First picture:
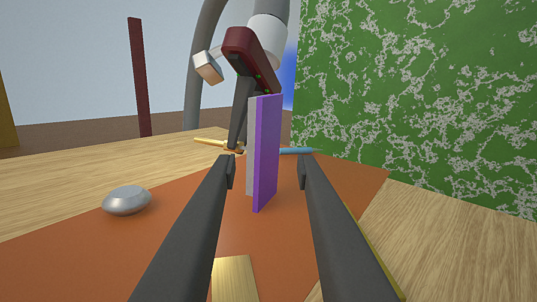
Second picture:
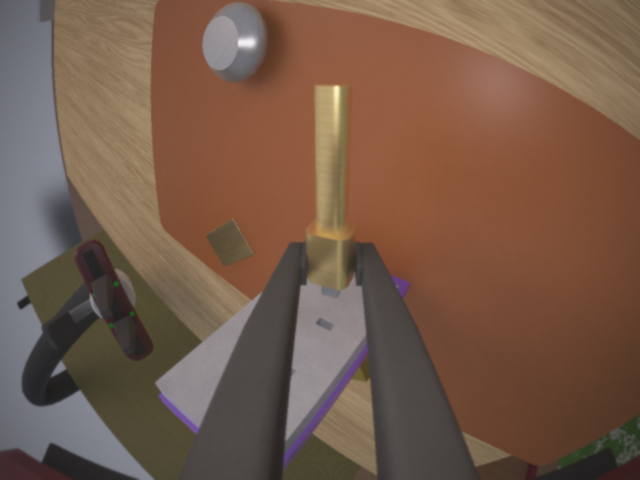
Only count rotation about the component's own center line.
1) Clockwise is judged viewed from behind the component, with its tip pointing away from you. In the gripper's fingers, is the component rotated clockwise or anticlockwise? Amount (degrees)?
22.1° clockwise
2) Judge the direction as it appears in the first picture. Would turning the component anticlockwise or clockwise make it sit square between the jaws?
clockwise
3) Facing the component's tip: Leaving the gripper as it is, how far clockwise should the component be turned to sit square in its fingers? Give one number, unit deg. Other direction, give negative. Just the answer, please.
22.1
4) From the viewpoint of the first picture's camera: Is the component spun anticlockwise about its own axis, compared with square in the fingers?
yes
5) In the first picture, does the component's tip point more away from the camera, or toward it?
toward
